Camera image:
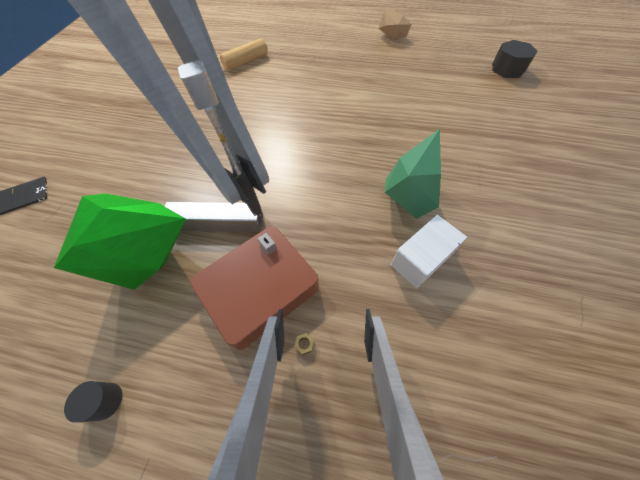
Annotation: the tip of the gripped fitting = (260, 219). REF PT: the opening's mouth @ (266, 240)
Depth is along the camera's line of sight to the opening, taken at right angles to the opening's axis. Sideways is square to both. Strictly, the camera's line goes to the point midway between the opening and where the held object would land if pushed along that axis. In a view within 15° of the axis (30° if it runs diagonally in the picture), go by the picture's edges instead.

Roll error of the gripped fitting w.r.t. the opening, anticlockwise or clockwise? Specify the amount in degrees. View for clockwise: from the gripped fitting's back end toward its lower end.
Unclear from this view: somewhere between 41 degrees clockwise and 4 degrees clockwise. A closer look or another angle would help.
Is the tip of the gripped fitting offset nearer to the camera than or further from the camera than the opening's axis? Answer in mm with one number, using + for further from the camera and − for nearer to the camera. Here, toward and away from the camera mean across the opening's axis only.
-5
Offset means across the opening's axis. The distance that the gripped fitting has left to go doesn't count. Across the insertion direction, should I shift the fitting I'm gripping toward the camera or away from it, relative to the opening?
I should shift it away from the camera.
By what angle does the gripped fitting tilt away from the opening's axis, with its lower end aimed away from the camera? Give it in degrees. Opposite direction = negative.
-4
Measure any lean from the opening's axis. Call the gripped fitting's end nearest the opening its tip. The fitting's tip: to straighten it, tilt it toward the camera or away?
Away, by 4°.
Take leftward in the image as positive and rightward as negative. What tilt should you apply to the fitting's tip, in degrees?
3°
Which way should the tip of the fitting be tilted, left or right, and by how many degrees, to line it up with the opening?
Left, 3 degrees
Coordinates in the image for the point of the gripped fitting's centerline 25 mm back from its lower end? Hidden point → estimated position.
(244, 184)
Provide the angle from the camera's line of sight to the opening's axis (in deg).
32
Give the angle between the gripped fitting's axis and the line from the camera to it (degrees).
40
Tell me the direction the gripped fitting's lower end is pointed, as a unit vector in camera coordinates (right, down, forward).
[0.09, 0.53, 0.84]
